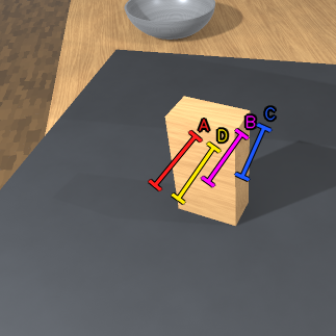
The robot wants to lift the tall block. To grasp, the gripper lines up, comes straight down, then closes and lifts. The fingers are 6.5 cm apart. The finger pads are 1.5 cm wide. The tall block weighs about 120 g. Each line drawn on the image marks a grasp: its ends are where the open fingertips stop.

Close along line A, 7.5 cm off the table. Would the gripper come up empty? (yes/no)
yes
